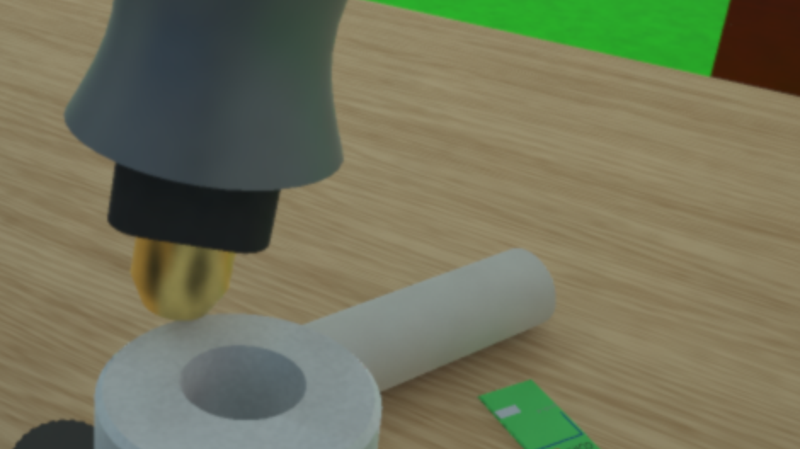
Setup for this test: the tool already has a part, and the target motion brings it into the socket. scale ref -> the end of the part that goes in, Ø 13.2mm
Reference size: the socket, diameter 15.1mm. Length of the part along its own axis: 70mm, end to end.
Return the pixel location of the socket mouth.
(243, 380)
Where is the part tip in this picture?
(176, 301)
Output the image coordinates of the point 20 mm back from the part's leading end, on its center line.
(200, 163)
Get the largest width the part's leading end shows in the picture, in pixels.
70
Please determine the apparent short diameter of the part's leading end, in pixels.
36
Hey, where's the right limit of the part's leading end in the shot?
(210, 306)
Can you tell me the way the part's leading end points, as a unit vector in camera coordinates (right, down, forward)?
[-0.18, 0.94, 0.29]
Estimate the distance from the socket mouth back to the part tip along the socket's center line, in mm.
1.6
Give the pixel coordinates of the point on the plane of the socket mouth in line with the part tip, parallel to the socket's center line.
(175, 311)
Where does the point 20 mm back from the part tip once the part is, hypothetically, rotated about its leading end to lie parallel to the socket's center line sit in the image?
(180, 161)
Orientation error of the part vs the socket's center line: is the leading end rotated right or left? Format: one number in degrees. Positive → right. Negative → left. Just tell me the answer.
-7
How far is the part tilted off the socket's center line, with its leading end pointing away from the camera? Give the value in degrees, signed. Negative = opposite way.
1
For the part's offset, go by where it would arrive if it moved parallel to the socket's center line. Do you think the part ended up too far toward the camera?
No
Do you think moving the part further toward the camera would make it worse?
No
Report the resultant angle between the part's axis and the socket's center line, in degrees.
7
